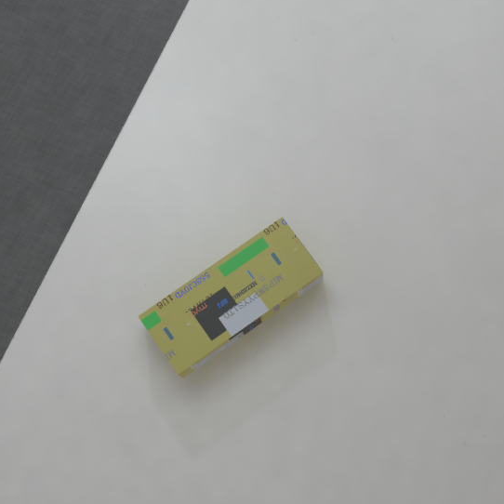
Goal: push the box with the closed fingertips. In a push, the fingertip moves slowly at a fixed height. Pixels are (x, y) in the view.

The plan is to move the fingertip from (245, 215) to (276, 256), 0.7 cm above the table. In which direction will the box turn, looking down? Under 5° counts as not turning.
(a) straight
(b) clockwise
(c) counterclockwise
b
